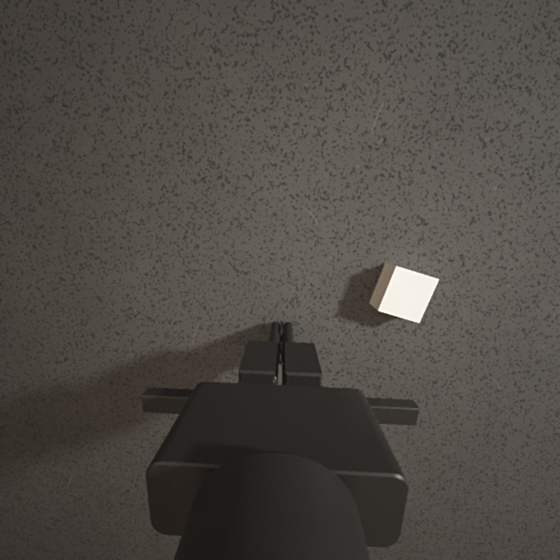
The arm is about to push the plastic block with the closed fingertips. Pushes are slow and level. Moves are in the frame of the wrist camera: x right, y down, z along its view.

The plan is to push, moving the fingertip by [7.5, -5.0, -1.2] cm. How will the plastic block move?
It slides, and turns clockwise by about 15° (seen from above).

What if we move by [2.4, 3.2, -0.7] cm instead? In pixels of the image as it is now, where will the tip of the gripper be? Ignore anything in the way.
[315, 382]

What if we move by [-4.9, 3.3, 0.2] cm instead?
[215, 378]
